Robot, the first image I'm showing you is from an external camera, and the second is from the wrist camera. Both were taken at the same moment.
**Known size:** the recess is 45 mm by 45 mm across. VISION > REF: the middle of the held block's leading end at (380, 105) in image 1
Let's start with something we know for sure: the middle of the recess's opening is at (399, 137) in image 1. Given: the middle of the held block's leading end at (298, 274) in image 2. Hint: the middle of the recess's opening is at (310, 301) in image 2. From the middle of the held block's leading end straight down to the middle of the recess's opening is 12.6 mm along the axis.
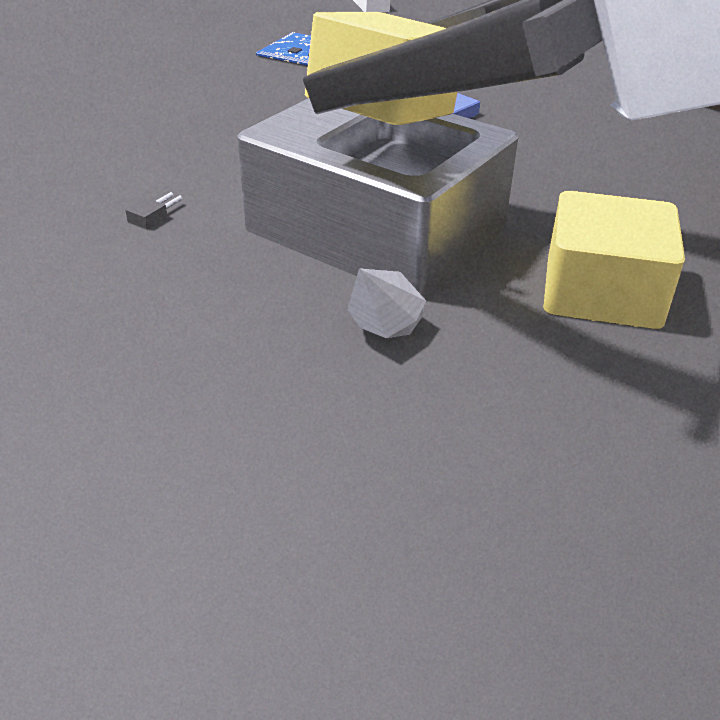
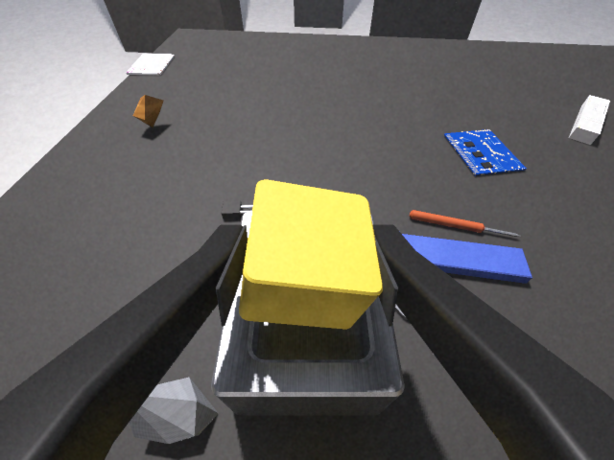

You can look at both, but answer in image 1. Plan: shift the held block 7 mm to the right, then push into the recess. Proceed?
No. Tilt the held block's rear end 7 degrees to the left and 10 degrees toward the viewer, pivoting on its lower end. Then make that move, and push it straight in.
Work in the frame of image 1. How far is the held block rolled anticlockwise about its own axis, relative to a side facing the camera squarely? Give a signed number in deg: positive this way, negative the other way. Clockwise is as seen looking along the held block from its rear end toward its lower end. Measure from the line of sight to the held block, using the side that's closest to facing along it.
-32
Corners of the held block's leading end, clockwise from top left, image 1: (303, 96), (366, 87), (454, 113), (396, 126)
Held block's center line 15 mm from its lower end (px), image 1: (387, 62)
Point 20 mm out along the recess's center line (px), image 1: (401, 84)
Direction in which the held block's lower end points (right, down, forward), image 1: [-0.15, 0.86, 0.49]
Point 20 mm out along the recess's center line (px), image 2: (311, 276)
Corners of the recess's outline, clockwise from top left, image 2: (261, 256), (359, 256), (372, 358), (249, 358)
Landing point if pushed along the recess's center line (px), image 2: (299, 289)
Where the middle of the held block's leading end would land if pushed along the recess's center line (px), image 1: (379, 138)
